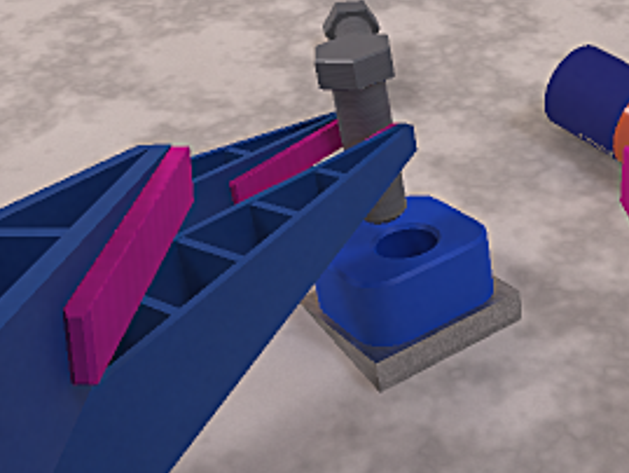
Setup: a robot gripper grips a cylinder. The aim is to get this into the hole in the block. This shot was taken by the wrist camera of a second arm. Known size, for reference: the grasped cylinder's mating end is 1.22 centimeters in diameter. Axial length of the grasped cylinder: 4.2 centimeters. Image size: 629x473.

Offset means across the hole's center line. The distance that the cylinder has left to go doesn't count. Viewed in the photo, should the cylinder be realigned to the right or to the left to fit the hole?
Right

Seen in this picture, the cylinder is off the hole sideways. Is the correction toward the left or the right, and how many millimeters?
Toward the right, 4 mm
